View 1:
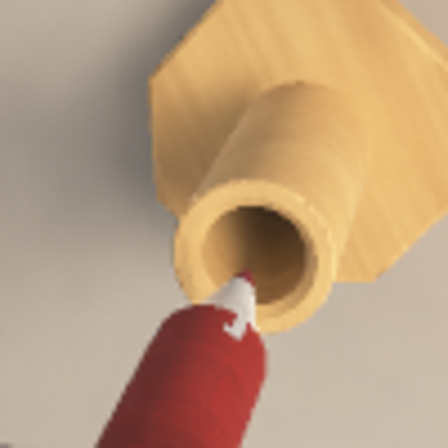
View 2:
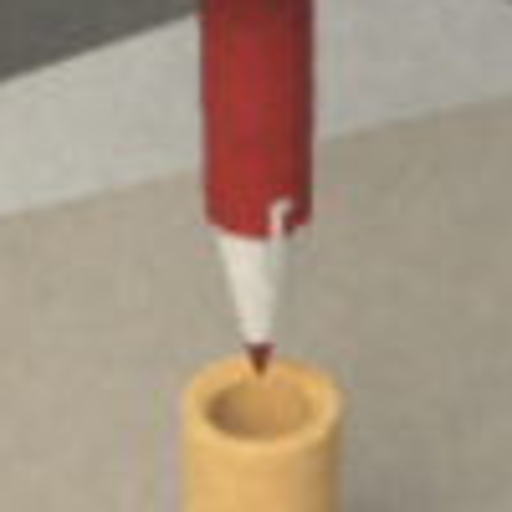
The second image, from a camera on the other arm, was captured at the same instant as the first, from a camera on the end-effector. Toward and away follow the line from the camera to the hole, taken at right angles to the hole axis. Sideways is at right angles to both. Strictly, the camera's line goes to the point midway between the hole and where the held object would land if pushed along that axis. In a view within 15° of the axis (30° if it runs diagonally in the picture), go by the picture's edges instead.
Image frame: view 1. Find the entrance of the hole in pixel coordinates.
(252, 260)
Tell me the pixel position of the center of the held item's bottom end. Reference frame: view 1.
(246, 274)
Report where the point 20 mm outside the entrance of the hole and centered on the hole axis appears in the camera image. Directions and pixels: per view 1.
(226, 318)
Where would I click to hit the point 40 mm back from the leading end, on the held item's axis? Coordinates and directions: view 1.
(186, 409)
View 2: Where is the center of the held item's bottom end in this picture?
(259, 373)
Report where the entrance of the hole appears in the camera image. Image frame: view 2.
(260, 400)
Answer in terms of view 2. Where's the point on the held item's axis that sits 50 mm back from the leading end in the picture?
(257, 50)
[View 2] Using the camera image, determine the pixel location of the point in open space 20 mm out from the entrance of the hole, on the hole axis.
(259, 283)
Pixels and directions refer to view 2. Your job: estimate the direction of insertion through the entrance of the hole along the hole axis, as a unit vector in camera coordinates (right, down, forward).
[-0.03, 0.69, 0.72]
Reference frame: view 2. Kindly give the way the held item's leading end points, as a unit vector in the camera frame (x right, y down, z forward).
[-0.03, 0.70, 0.72]
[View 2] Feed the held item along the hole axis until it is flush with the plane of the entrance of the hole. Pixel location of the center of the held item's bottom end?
(260, 400)
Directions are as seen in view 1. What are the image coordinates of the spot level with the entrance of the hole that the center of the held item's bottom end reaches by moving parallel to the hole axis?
(252, 260)
